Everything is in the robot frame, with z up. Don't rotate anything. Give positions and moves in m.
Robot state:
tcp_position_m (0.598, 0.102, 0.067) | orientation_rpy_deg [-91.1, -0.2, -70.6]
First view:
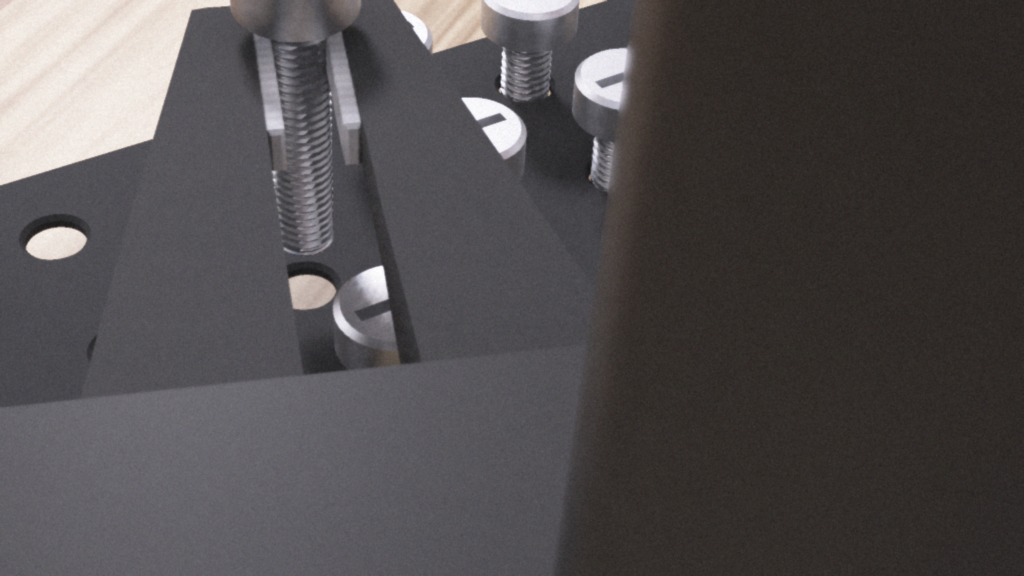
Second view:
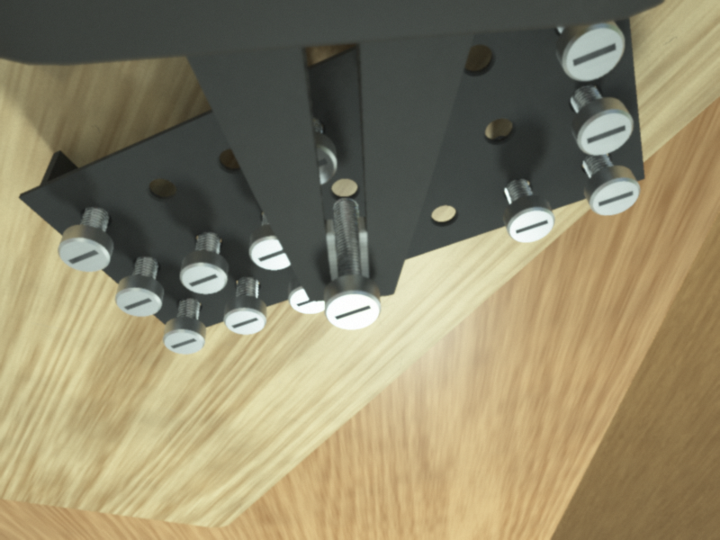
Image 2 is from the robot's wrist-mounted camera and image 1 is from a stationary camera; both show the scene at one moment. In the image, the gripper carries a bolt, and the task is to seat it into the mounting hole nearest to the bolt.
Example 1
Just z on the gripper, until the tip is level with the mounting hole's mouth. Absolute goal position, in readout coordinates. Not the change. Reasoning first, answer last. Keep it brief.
Now at (0.598, 0.102, 0.067)
Move by (0.000, 0.000, -0.010)
x: 0.598 + 0.000 = 0.598
y: 0.102 + 0.000 = 0.102
z: 0.067 - 0.010 = 0.057
So: (0.598, 0.102, 0.057)

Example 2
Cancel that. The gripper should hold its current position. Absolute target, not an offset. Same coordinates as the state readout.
(0.598, 0.102, 0.067)

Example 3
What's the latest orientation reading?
[-91.1, -0.2, -70.6]
